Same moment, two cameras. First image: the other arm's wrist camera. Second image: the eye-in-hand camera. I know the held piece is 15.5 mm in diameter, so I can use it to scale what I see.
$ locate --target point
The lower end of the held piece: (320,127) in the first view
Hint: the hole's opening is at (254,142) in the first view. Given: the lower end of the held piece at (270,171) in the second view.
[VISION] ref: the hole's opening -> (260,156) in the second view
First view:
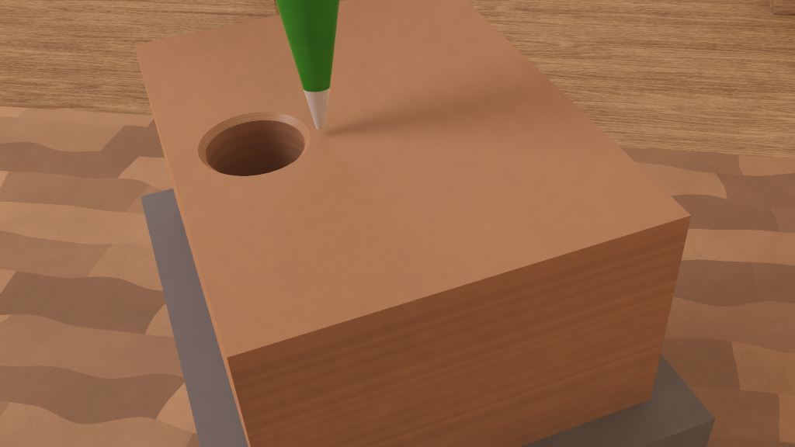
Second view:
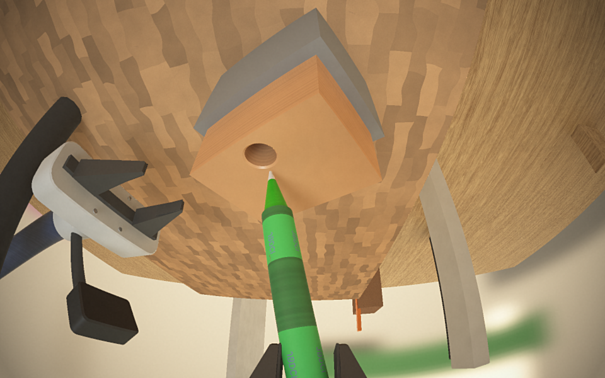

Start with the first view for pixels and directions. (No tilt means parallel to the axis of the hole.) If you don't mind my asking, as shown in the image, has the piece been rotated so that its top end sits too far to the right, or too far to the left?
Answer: Its top end sits 2° too far to the right.

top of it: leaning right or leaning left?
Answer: right

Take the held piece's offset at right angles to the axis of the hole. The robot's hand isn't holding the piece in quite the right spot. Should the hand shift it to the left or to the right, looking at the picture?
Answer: It should shift it to the left.

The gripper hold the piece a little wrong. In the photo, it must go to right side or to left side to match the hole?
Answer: Left side

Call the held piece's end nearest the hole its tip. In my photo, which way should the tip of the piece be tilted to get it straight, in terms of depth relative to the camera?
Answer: Away from the camera

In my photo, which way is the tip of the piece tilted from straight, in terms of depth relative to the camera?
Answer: Toward the camera
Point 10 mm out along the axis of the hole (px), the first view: (245,93)
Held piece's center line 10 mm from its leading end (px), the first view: (315,73)
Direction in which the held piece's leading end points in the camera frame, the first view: [0.05, 0.88, 0.46]
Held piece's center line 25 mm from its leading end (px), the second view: (275,206)
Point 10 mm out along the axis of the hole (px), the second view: (257,170)
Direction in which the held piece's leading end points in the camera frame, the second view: [-0.19, -0.75, 0.64]
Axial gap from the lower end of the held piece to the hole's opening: 1 mm
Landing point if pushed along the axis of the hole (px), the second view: (270,170)
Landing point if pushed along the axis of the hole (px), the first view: (321,134)
